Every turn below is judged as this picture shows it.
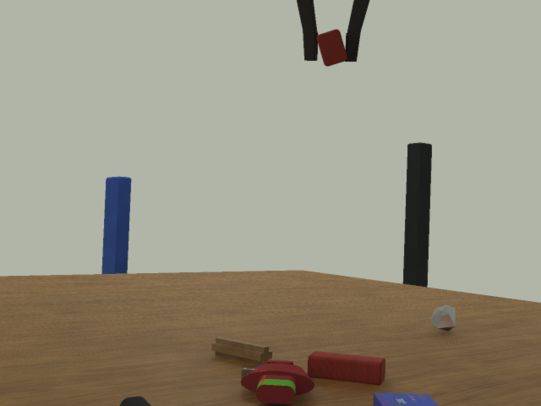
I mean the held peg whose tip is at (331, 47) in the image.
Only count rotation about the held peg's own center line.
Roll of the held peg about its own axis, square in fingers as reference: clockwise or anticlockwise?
anticlockwise
